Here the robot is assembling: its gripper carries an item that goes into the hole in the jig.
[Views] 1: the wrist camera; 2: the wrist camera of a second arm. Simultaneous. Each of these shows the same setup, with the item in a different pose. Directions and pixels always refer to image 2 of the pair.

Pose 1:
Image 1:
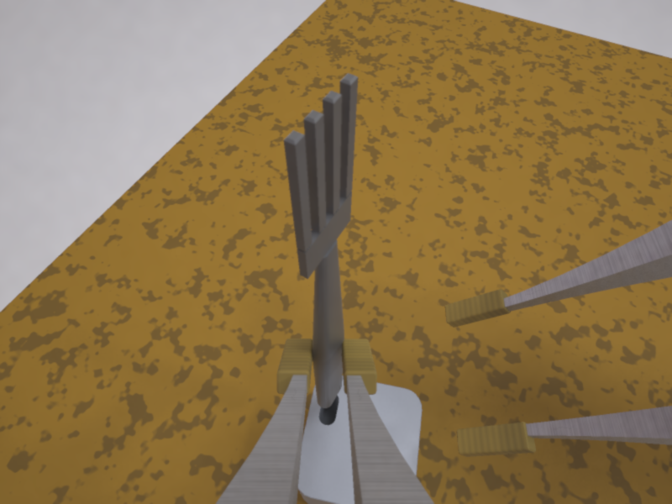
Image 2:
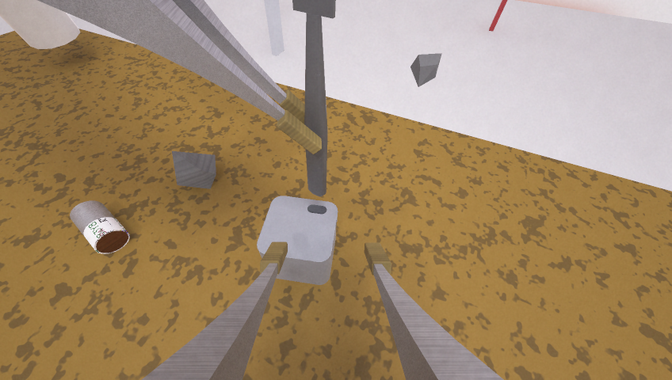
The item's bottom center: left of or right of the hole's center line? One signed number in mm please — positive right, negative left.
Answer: 0

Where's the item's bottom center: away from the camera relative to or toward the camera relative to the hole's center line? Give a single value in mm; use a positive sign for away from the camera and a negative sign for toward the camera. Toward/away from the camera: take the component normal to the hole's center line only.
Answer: 0

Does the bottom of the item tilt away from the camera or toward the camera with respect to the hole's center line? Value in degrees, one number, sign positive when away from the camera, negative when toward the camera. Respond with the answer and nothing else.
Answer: -1

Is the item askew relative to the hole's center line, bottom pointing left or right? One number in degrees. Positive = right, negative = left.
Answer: 0

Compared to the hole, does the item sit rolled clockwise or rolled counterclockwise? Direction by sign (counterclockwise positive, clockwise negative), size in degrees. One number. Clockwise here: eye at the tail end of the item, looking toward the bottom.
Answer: -19
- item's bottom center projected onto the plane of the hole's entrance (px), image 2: (317, 209)
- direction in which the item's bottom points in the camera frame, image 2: [-0.03, 0.63, 0.78]

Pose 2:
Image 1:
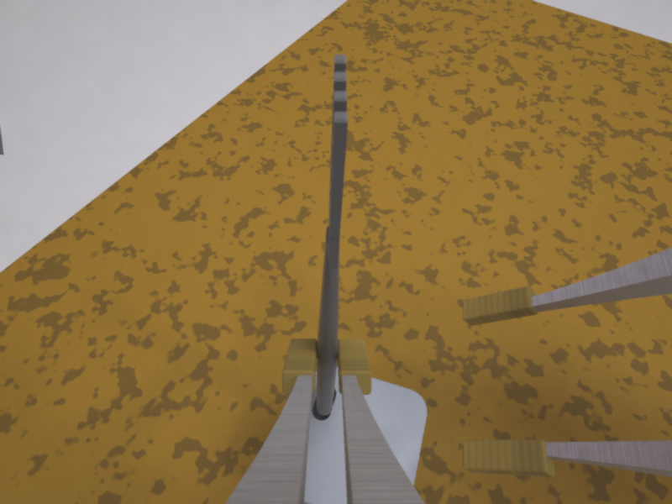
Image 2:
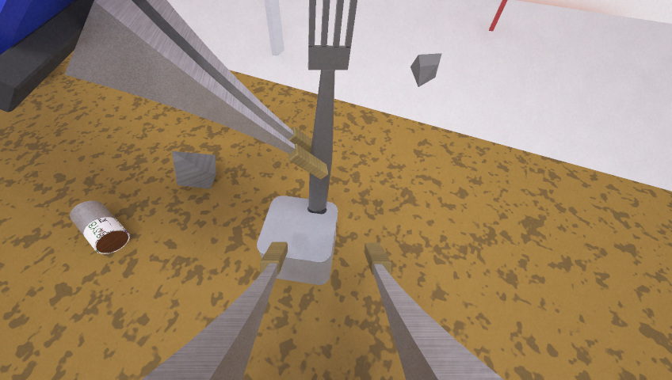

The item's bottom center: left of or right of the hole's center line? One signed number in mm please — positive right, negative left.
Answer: 0

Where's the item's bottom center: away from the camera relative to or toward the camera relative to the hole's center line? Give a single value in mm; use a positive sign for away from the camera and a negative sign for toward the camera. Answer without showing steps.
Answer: 0

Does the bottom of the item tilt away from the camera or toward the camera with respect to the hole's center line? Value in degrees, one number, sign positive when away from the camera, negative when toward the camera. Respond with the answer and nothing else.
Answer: 1

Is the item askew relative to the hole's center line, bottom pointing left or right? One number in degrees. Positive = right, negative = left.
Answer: -3

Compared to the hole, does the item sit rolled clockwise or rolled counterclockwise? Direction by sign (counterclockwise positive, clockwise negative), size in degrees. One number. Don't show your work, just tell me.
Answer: 17
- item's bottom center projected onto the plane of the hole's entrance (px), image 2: (317, 209)
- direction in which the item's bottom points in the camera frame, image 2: [-0.08, 0.61, 0.79]

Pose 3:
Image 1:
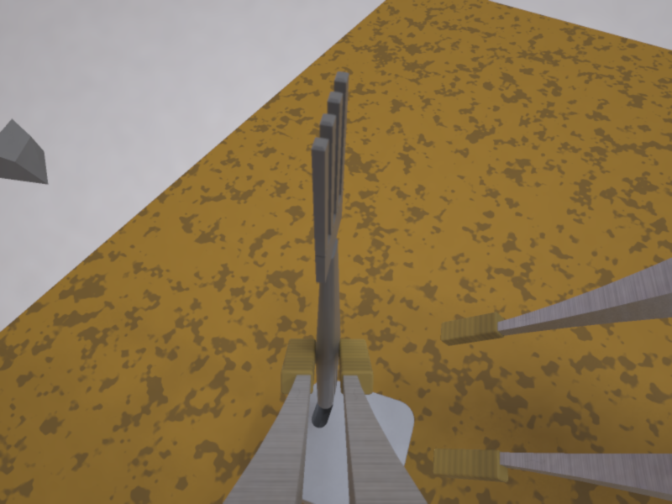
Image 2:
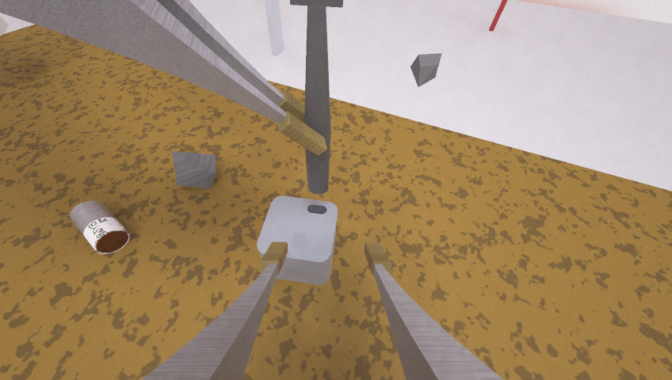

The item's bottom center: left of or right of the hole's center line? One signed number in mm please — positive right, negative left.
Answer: 1

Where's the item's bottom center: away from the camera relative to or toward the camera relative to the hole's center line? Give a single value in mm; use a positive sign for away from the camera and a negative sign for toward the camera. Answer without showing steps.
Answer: -4

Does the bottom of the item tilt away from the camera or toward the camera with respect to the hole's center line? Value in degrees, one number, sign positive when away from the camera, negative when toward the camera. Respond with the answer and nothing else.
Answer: 4

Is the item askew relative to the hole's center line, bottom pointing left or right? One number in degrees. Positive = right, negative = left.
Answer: 0

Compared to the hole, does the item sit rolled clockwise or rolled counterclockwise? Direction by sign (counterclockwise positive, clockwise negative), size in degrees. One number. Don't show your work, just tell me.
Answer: 7
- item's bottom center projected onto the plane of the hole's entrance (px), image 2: (318, 213)
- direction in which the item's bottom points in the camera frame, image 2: [-0.04, 0.57, 0.82]

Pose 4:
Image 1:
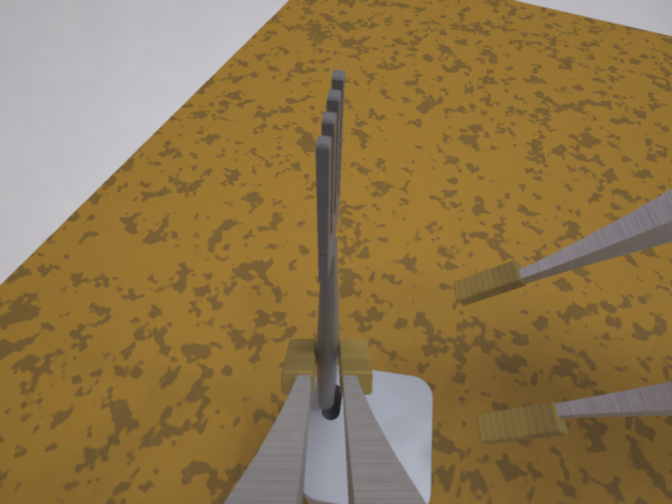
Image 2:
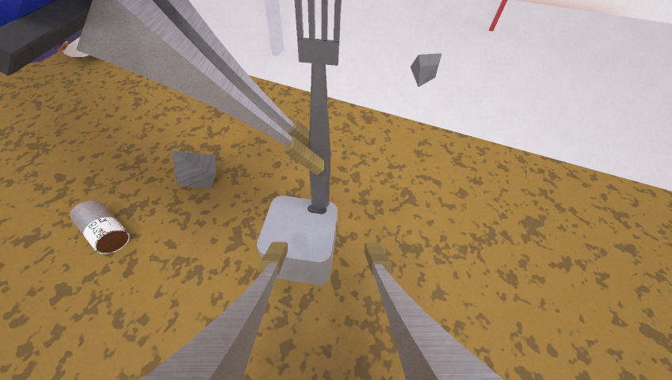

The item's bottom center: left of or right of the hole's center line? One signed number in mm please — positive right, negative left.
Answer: 3

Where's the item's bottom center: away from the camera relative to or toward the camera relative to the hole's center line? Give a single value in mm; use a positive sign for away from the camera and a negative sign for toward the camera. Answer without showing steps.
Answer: 2

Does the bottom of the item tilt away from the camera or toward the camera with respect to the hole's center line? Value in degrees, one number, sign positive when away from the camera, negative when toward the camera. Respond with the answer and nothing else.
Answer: 0

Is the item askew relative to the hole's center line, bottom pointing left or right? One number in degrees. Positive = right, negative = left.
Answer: 0

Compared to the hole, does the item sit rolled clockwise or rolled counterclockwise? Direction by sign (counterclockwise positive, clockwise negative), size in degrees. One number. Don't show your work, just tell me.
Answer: 0
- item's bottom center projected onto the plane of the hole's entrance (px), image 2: (320, 207)
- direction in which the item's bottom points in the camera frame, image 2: [-0.03, 0.62, 0.78]
